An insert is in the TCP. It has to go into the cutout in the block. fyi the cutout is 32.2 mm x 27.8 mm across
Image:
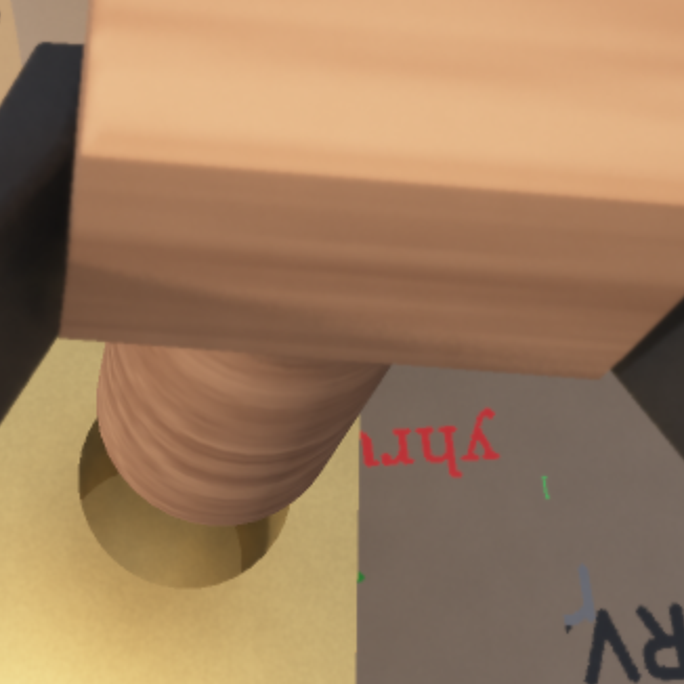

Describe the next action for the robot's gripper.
It's lined up and straight, so guide it straight in.
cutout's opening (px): (185, 477)
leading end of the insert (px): (218, 400)
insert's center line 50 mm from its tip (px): (276, 258)
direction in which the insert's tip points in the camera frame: [-0.11, 0.46, 0.88]

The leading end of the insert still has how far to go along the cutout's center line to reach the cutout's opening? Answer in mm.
Unclear when looking along the axis: roughly 14 to 42 mm. A side view would help.
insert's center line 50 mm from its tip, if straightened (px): (279, 256)
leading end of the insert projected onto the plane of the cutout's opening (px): (186, 477)
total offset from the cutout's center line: 0 mm
